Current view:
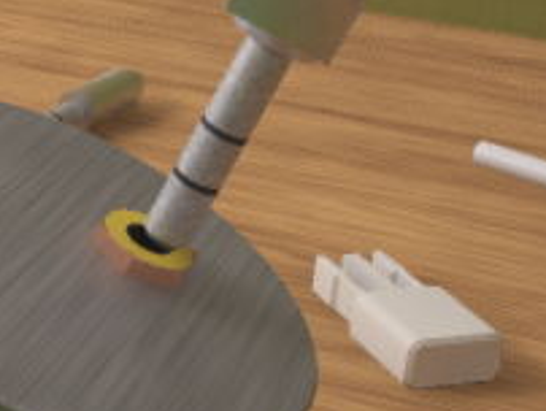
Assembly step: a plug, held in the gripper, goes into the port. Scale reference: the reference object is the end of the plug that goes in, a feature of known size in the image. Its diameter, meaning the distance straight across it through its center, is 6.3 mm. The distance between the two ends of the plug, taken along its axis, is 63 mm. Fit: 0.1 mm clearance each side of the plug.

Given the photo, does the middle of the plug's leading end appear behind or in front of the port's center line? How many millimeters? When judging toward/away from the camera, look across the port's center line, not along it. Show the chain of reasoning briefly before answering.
Tip at (163, 239), port at (149, 239)
Gap along the axis ≈ 0.3 mm
Pushed straight in, it lands at (162, 241)
Its miss has a component of 4.5 px away from the viewer
Scale that way ≈ 3.47 px/mm
Offset = 4.5 / 3.47 = 1.3 mm
=> 1.3 mm behind
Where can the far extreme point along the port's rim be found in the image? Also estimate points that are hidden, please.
(154, 229)
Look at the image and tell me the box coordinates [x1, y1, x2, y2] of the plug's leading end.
[147, 229, 178, 249]
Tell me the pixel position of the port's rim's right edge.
(171, 251)
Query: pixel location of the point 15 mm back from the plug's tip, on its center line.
(217, 141)
